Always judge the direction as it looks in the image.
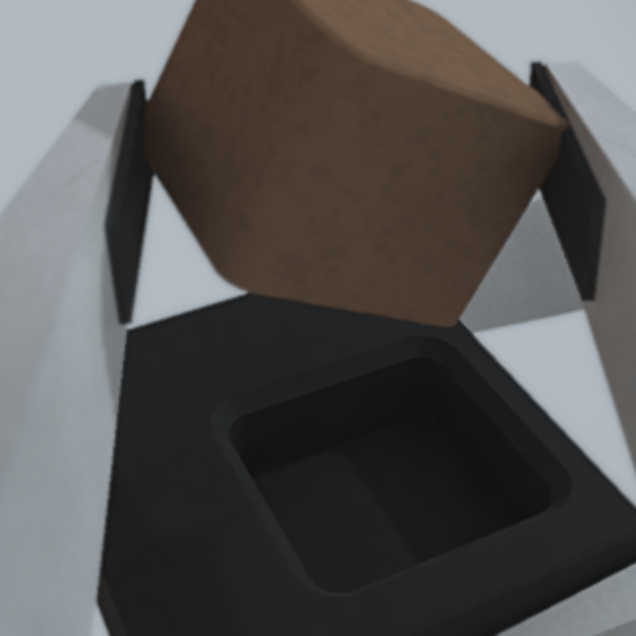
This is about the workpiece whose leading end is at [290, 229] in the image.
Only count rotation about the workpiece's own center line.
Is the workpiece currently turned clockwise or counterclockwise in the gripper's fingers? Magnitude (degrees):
26° counterclockwise

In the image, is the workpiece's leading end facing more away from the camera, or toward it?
Away

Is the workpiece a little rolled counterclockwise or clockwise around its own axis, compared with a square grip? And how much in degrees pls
26° counterclockwise
